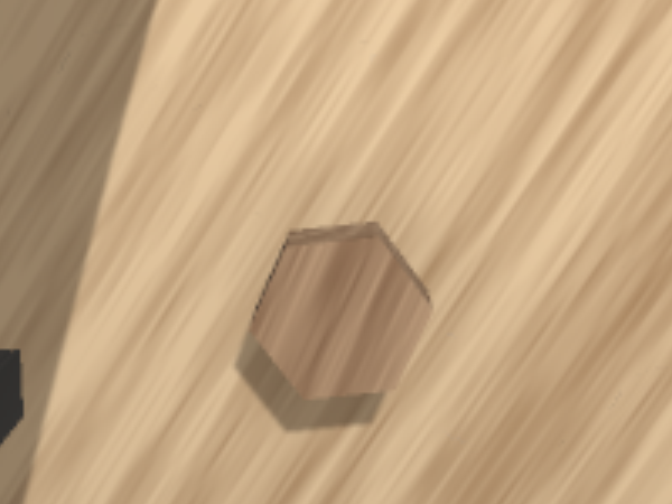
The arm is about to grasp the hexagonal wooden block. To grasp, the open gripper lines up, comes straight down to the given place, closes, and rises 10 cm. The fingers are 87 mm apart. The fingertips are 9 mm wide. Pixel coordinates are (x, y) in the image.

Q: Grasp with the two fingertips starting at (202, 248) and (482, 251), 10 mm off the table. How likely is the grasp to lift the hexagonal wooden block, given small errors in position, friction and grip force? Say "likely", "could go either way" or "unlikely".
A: could go either way
